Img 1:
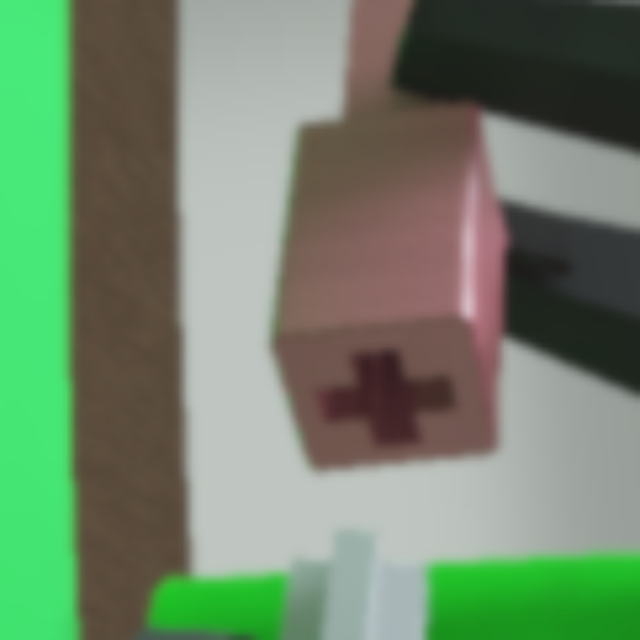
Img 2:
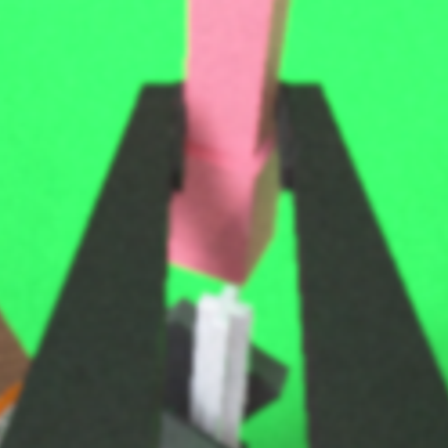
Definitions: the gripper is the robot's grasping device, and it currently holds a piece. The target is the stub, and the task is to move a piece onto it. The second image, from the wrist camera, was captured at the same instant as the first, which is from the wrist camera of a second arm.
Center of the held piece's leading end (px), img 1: (386, 399)
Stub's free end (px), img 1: (360, 567)
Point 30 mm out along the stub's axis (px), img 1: (398, 242)
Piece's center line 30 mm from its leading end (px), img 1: (407, 109)
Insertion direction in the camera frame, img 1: [0.05, 0.77, -0.64]
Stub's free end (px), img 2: (226, 303)
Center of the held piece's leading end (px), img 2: (220, 247)
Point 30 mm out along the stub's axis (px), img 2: (239, 161)
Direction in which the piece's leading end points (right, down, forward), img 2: [-0.06, 0.83, 0.55]
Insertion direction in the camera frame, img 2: [-0.06, 0.81, 0.58]
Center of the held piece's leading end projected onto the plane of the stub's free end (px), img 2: (215, 304)
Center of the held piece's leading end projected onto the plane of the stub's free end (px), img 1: (369, 550)

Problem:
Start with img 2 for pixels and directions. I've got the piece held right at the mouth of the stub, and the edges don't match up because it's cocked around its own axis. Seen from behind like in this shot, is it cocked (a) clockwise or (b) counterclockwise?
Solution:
a

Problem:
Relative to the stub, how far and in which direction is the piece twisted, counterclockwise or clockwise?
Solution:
It's twisted 8.7° clockwise.

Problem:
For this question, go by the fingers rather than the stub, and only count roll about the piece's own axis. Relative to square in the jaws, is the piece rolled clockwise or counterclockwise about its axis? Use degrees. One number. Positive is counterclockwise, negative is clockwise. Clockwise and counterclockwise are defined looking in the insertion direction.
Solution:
-24.0

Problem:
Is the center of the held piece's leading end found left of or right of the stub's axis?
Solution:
Left

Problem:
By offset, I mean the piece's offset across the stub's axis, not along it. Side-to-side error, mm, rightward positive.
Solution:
-2 mm

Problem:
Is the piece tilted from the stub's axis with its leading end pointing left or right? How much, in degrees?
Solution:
0.0°

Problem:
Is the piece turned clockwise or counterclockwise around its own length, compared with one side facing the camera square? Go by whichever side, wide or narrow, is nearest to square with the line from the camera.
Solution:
Clockwise
